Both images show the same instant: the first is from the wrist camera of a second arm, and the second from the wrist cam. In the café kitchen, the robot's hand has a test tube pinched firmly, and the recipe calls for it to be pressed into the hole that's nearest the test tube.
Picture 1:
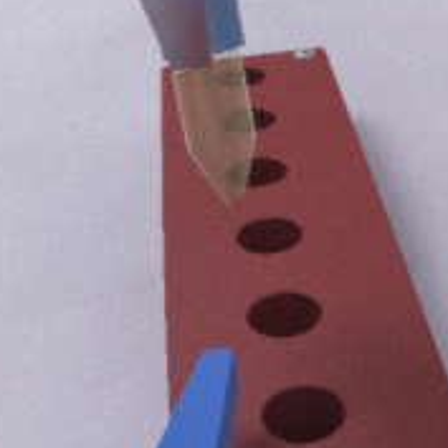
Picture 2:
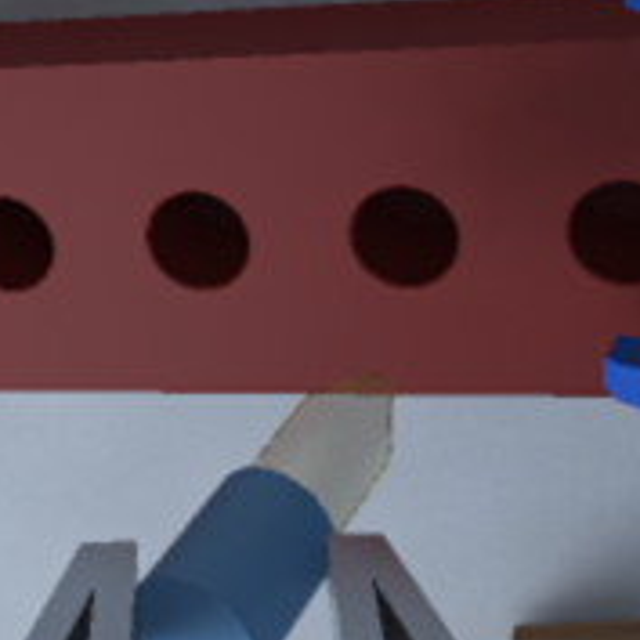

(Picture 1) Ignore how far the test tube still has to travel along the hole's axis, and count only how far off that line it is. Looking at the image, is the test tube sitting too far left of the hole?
Yes
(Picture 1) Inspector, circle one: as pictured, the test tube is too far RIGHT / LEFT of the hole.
Left
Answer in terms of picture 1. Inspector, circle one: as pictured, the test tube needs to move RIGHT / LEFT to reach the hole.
Right
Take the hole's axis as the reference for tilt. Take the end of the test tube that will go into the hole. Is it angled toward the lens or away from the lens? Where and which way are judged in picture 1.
Toward the lens
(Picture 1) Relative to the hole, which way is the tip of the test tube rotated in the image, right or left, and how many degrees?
Right, 4.7 degrees
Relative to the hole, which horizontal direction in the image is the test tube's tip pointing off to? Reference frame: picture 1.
Right
